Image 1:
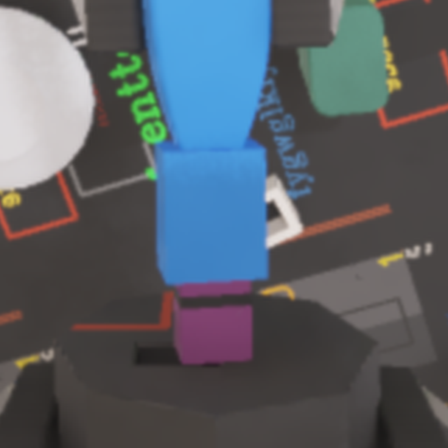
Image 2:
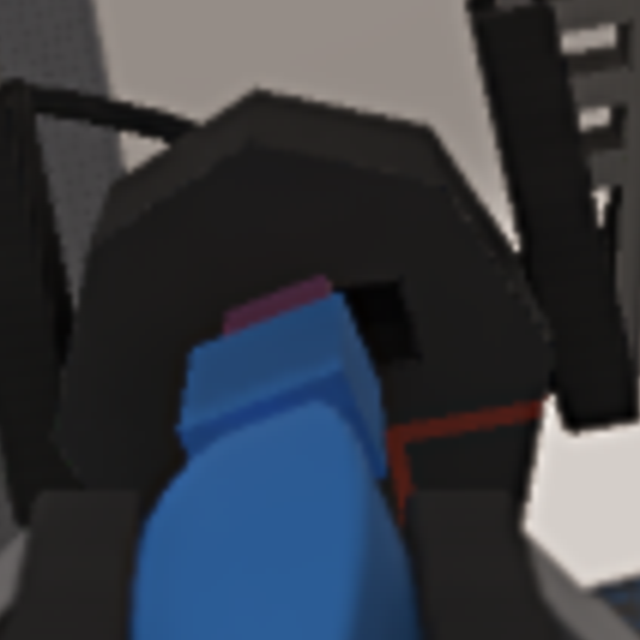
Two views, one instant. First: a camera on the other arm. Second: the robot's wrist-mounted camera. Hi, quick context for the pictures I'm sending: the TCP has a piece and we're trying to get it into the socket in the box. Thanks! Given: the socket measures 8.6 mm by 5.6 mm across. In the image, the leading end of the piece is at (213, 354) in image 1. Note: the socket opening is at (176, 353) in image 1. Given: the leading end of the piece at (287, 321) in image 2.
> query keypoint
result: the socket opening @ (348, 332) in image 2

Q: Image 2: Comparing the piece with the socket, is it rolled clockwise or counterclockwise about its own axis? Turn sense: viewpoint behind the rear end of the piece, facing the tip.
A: counterclockwise

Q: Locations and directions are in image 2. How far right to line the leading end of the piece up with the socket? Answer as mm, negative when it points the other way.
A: 4.3

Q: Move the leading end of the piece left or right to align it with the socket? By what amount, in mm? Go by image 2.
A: right, 4.3 mm

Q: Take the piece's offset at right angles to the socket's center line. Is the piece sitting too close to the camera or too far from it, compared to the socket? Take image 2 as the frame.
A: Too close

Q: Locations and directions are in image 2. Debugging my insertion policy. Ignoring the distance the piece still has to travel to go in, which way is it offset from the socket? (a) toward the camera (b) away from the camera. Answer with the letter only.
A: a
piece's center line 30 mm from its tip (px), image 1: (207, 74)
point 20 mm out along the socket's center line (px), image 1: (172, 170)
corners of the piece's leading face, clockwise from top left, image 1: (175, 348), (242, 343), (252, 360), (181, 365)
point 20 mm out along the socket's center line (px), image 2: (352, 448)
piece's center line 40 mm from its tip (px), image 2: (276, 595)
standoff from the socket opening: 0.7 mm
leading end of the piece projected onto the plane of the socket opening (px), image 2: (287, 317)
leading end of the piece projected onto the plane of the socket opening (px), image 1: (213, 360)
